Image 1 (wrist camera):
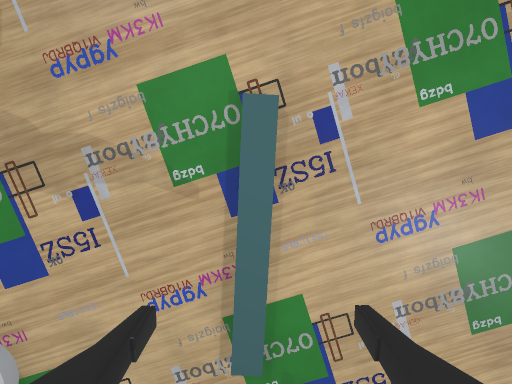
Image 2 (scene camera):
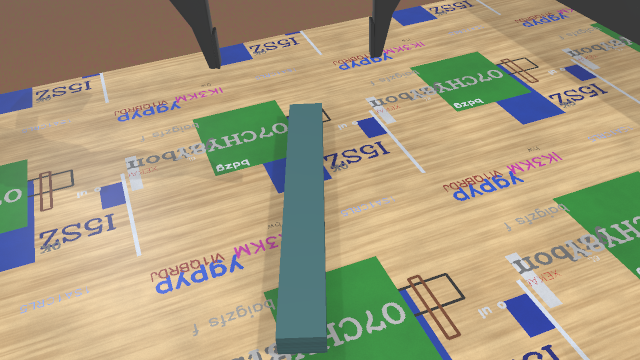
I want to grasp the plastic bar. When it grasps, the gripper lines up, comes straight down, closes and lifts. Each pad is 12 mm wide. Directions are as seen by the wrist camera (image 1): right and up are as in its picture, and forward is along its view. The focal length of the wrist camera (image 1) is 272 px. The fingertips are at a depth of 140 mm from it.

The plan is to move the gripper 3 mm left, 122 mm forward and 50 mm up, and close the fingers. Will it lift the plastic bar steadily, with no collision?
Yes
